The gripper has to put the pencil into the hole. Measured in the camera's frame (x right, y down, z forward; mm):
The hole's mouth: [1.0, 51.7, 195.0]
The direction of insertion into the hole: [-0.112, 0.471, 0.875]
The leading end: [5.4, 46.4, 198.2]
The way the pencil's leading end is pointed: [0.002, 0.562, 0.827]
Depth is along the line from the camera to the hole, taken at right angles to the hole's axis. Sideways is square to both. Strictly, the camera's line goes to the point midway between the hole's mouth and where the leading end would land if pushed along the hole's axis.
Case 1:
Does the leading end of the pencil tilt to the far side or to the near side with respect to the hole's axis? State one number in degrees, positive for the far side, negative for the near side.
-2
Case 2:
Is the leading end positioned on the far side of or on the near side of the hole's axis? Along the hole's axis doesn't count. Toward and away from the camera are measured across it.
Far side
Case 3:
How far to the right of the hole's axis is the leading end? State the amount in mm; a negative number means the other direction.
+1.1
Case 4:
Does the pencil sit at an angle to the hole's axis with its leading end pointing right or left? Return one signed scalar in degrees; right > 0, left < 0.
+8
